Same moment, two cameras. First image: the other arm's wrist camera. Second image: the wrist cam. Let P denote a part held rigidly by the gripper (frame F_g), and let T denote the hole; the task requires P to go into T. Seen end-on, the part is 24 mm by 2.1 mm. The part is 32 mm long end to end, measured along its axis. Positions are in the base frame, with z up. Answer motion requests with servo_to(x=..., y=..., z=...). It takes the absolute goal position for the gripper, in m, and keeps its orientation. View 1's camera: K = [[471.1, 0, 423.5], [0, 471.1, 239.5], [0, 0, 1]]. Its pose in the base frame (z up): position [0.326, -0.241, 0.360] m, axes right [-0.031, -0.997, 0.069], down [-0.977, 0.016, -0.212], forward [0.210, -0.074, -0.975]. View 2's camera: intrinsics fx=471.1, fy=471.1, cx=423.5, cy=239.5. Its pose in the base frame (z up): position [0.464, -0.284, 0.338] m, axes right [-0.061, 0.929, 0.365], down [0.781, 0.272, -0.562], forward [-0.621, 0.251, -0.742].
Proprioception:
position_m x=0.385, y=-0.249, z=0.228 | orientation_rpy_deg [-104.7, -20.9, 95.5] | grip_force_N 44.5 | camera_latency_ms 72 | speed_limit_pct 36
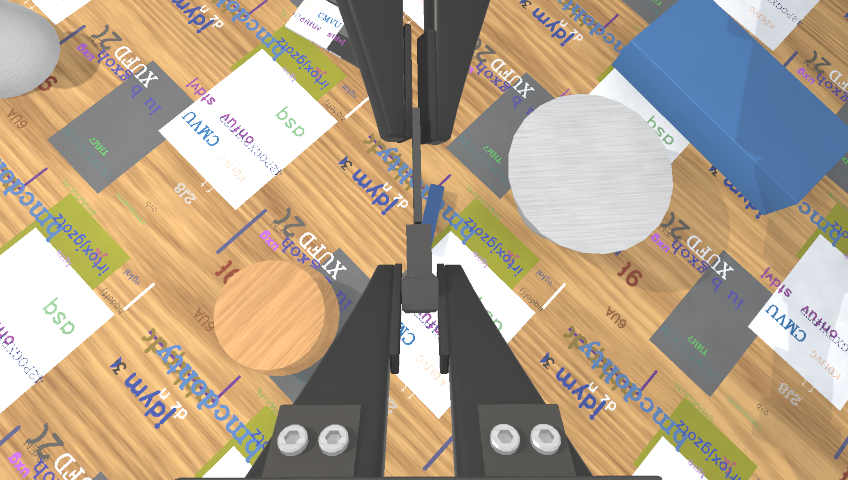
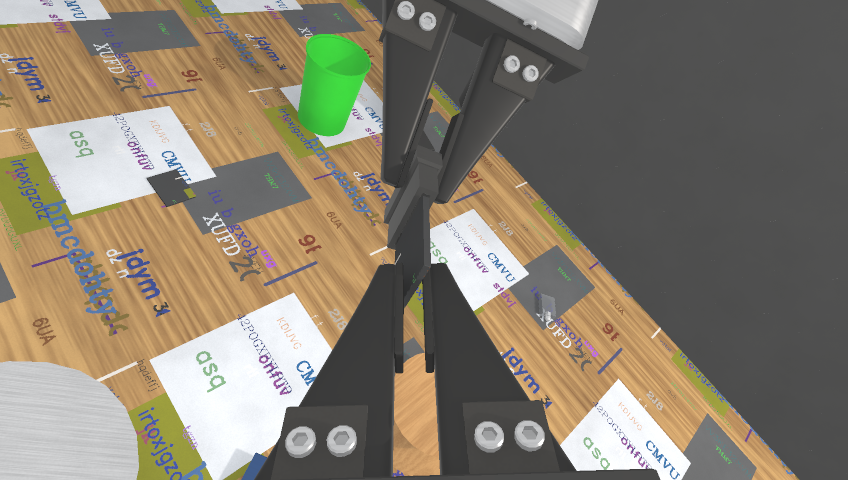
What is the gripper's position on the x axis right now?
0.385 m
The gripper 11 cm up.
servo_to(x=0.385, y=-0.249, z=0.338)
